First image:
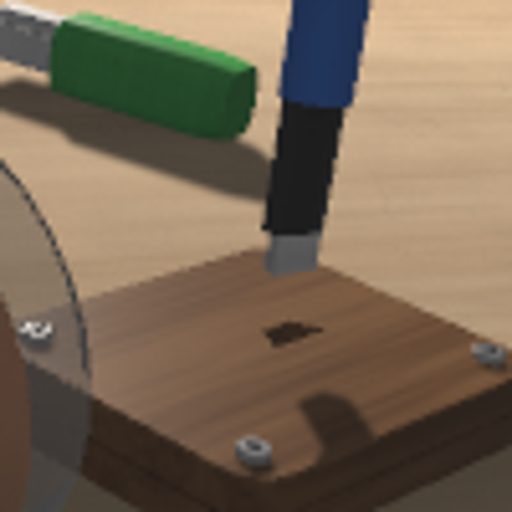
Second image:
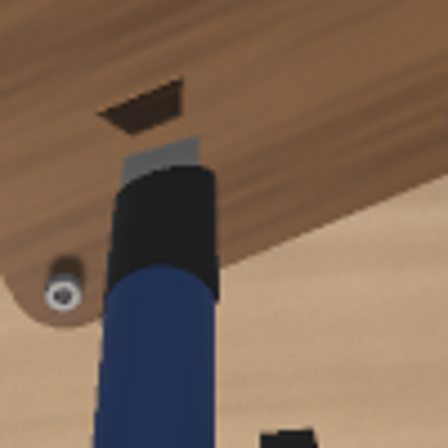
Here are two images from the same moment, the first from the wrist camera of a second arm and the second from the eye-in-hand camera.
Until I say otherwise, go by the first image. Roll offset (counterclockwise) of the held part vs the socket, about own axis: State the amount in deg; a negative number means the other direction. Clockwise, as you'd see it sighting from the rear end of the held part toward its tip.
-5

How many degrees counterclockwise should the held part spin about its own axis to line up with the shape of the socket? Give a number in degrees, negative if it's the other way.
5

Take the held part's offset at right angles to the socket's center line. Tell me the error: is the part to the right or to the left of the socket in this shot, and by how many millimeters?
To the left, 2 millimeters

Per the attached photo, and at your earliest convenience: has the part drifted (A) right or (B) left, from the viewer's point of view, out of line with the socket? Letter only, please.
B

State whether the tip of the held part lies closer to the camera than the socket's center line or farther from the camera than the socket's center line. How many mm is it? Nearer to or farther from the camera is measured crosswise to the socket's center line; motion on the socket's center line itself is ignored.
0 mm

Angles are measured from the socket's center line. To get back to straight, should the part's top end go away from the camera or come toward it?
Toward

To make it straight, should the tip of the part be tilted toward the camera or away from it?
The tip should be tilted 6° away from the camera.

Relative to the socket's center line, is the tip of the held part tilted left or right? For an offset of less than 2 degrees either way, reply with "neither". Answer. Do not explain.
neither
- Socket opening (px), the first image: [288, 332]
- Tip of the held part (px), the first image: [285, 269]
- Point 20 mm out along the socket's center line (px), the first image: [315, 185]
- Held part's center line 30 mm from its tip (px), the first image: [326, 34]
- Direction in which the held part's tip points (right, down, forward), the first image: [-0.13, 0.95, 0.28]
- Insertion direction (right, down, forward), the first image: [-0.12, 0.92, 0.37]
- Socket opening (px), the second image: [148, 109]
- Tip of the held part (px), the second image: [166, 156]
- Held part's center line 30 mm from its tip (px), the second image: [156, 377]
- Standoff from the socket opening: 8 mm
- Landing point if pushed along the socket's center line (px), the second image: [165, 114]
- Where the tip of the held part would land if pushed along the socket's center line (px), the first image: [274, 331]
